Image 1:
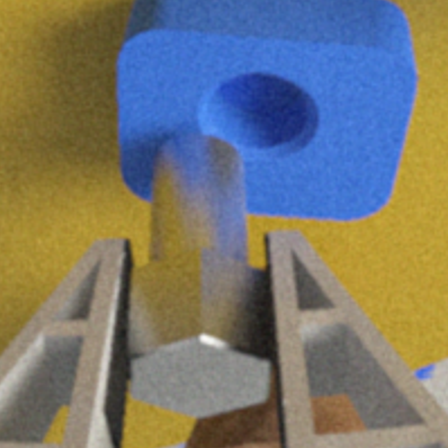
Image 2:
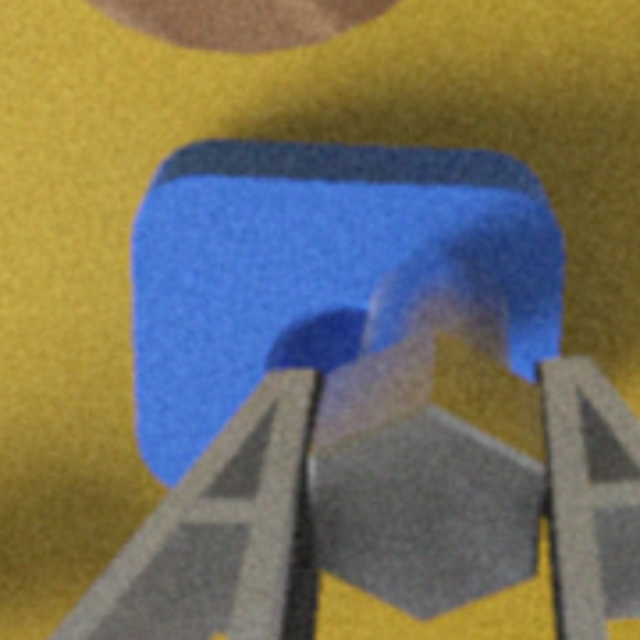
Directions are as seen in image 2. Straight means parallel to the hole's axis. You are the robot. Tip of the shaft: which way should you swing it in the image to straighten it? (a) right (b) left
b
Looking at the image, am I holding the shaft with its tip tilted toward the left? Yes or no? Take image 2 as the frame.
No
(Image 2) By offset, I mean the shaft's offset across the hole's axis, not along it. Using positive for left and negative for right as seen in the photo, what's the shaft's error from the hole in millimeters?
-9.6 mm
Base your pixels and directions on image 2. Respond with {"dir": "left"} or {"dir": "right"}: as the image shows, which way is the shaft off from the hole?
{"dir": "right"}
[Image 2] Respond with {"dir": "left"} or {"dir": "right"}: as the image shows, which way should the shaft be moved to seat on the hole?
{"dir": "left"}
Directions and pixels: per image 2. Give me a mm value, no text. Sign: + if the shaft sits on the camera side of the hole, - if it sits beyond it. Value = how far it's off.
8.2
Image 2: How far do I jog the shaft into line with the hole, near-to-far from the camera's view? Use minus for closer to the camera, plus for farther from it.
+8.2 mm
